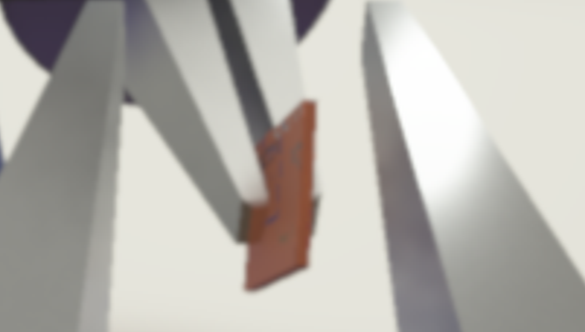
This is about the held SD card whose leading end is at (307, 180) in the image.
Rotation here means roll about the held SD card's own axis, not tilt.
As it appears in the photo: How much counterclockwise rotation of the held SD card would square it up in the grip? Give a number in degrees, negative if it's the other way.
11.8

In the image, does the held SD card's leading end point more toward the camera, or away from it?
Toward

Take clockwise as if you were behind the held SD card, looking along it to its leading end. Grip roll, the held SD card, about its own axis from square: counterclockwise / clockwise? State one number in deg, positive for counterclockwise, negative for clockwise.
11.8
